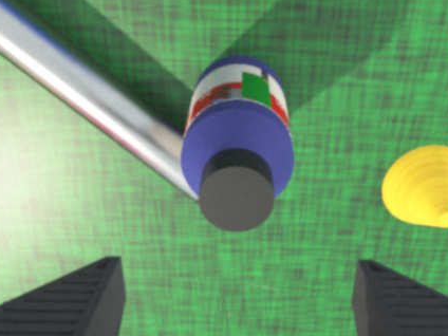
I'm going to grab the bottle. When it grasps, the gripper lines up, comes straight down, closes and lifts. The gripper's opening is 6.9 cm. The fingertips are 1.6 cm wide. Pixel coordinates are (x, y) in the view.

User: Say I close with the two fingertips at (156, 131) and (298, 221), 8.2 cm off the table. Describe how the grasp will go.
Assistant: It's held firmly, and lifts cleanly.
